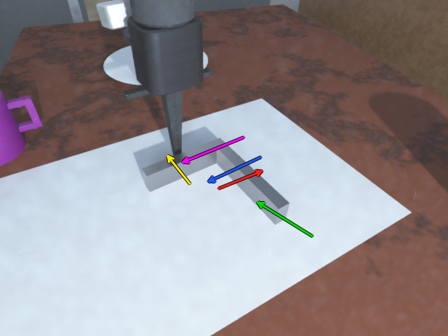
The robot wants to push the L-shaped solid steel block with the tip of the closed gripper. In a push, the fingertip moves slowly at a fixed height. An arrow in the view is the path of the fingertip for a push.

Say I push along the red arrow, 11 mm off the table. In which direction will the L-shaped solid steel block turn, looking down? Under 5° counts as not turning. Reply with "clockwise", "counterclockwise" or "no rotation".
counterclockwise
